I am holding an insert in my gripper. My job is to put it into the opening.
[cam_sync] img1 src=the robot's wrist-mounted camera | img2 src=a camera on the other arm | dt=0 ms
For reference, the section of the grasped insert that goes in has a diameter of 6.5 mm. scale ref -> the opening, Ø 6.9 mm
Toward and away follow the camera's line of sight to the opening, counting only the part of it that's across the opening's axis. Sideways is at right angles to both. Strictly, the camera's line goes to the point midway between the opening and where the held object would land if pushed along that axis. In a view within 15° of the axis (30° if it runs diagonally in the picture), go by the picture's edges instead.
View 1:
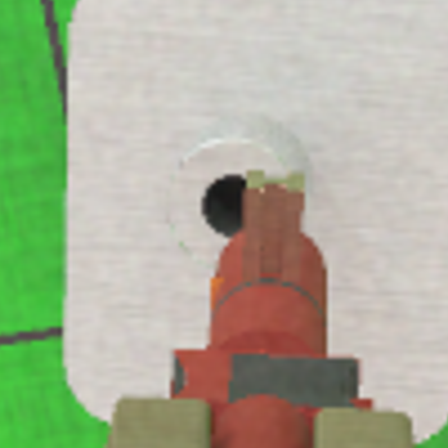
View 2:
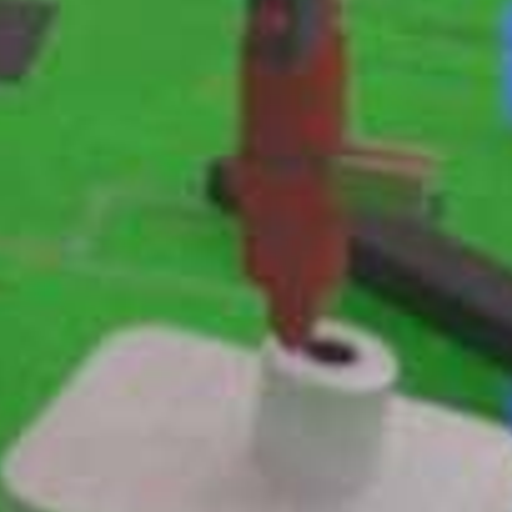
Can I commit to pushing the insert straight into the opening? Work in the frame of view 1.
Not yet. Swing the insert's back end 4.0 degrees left and 6.1 degrees up in the image, pivoting on its tip. Move the insert 4.9 mm left and 3.8 mm up in the image. Then guide it straight in.
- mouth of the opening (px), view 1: (233, 206)
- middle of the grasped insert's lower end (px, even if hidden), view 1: (273, 242)
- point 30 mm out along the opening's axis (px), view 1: (202, 267)
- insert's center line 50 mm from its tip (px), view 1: (263, 414)
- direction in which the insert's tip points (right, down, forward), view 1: [0.00, -0.46, 0.89]
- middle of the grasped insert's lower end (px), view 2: (292, 348)
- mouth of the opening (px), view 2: (329, 351)
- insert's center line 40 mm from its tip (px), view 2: (292, 62)
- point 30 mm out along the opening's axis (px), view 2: (362, 141)
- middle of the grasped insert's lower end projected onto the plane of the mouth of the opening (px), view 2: (290, 361)
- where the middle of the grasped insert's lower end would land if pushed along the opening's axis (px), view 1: (274, 239)
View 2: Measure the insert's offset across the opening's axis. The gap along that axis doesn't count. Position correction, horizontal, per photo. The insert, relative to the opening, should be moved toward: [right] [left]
Right
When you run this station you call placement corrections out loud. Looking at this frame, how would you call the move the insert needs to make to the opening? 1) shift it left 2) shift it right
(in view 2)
2
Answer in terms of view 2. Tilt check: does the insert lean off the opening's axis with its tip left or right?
right
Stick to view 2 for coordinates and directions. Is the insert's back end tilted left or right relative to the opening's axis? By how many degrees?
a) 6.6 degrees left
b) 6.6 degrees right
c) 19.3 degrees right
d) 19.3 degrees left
a
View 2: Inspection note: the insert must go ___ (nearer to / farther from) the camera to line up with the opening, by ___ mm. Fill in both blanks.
Farther from, 4.2 mm
